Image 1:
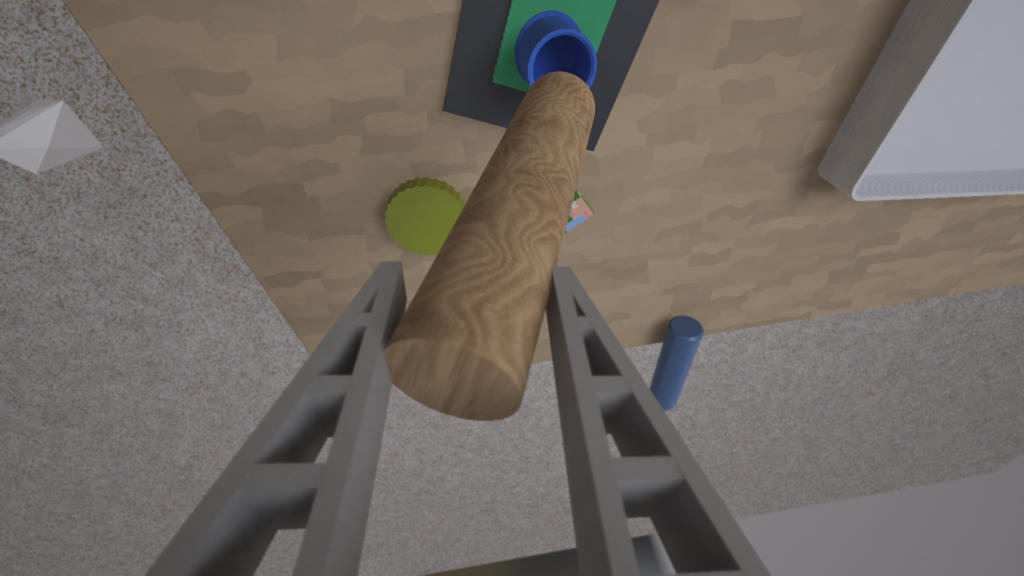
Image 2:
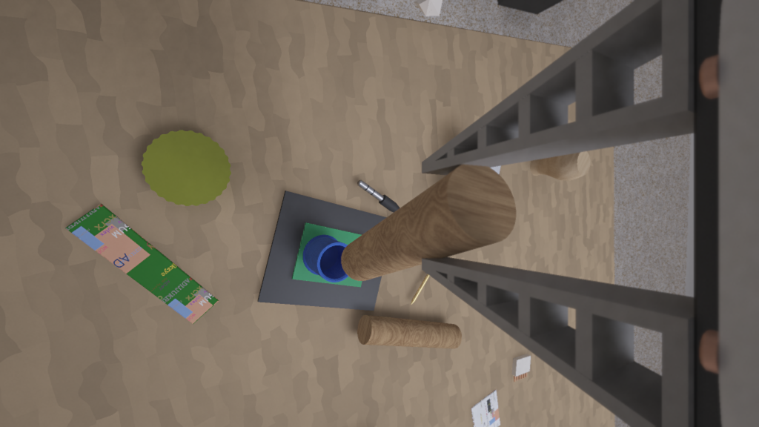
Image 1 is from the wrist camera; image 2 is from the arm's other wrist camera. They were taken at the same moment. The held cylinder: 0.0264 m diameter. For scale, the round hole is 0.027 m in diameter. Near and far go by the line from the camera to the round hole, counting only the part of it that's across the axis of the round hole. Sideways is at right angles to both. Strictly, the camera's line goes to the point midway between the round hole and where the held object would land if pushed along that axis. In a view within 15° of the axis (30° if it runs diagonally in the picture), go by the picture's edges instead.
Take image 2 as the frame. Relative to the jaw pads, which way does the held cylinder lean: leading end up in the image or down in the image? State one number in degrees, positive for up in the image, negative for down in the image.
-16.3
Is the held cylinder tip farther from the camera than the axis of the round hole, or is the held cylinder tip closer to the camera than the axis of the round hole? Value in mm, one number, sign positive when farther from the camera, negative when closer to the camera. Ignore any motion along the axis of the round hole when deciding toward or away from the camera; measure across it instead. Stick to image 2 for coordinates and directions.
-7.3
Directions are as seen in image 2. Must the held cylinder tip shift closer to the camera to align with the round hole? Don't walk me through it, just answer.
No
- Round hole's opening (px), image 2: x=336, y=262
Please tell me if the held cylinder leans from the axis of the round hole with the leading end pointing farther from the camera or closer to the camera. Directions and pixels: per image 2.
Farther
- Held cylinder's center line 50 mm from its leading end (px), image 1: x=530, y=182
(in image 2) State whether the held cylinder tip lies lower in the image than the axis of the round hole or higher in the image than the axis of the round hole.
Higher
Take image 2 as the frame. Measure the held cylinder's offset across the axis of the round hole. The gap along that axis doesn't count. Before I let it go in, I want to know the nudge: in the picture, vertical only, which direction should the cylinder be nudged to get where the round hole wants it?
Down
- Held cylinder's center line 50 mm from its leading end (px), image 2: x=392, y=245
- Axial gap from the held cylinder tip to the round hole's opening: 47.2 mm
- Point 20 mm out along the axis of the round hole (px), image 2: x=347, y=267
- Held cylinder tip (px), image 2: x=360, y=260
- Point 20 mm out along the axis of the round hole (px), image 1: x=572, y=82
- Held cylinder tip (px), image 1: x=559, y=109
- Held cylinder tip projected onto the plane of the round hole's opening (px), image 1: x=538, y=74
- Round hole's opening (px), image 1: x=562, y=69
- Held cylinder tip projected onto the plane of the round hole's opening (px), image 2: x=334, y=248
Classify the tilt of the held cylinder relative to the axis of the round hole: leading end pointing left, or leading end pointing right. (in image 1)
Right
